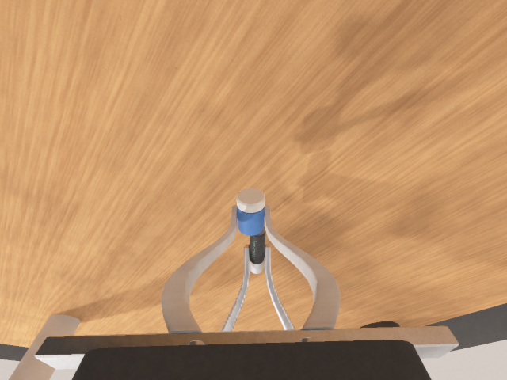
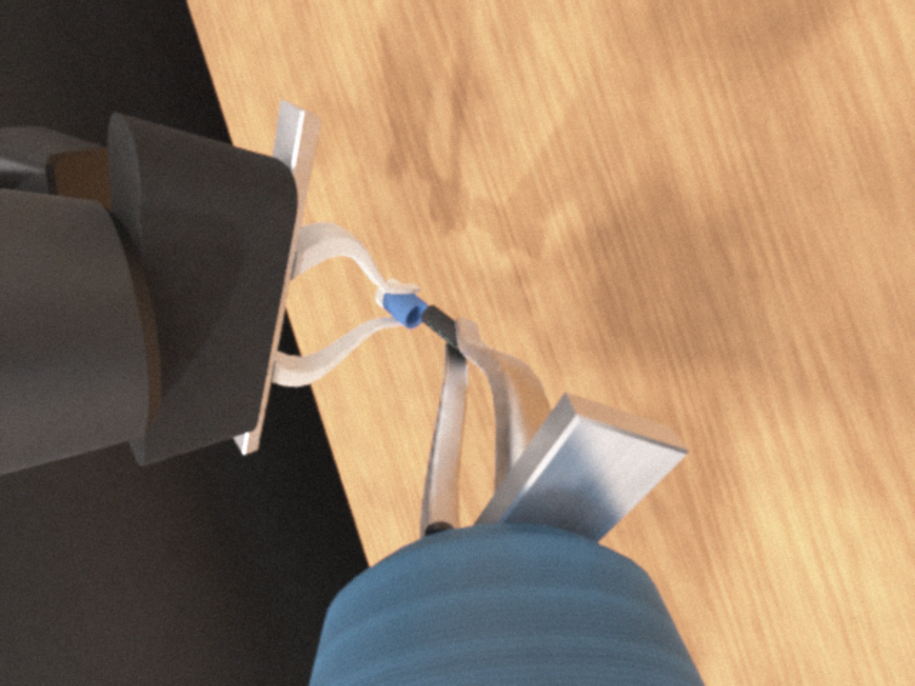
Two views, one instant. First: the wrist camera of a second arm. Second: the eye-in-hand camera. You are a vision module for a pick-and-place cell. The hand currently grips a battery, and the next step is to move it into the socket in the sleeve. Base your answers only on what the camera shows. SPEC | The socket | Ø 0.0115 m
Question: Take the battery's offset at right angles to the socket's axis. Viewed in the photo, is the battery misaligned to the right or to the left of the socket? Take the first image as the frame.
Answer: Right
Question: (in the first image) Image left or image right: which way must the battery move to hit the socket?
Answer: Image left
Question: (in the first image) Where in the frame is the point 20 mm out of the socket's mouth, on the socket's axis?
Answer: (251, 246)
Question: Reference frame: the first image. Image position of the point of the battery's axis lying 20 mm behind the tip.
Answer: (257, 249)
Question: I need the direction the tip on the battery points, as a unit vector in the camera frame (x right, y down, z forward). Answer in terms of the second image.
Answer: [-0.72, -0.57, 0.40]
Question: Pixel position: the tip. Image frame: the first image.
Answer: (257, 230)
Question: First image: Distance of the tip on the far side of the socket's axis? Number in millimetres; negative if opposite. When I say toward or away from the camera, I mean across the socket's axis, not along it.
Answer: +1.3
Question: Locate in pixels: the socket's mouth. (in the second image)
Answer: (416, 315)
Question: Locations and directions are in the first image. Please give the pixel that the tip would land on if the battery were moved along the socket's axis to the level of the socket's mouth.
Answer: (258, 224)
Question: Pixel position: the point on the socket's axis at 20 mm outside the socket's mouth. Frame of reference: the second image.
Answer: (444, 337)
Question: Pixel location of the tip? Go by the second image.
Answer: (428, 313)
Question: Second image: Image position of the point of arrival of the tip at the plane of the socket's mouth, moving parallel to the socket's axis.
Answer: (421, 308)
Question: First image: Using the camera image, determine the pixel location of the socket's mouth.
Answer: (251, 226)
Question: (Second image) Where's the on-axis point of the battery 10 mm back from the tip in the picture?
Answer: (442, 324)
